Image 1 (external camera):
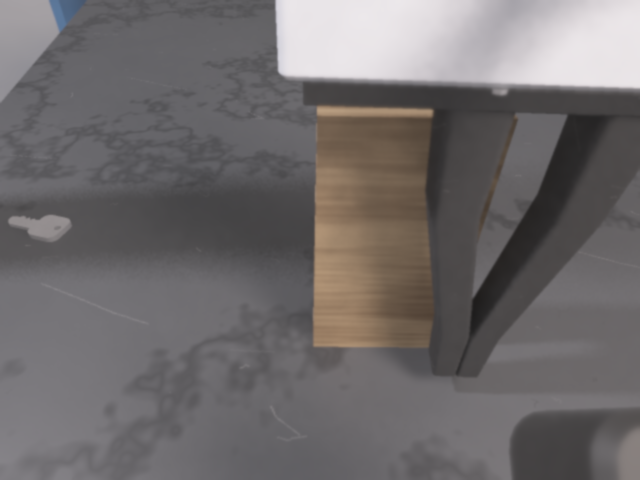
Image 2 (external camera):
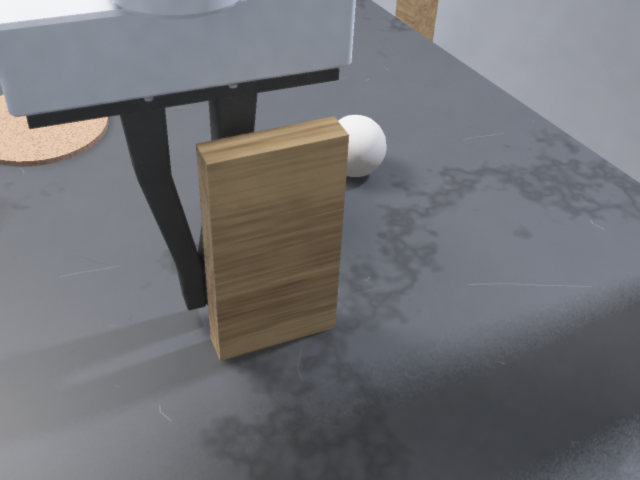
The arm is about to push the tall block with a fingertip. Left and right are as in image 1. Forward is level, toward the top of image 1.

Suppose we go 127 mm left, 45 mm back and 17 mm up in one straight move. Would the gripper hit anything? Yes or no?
No
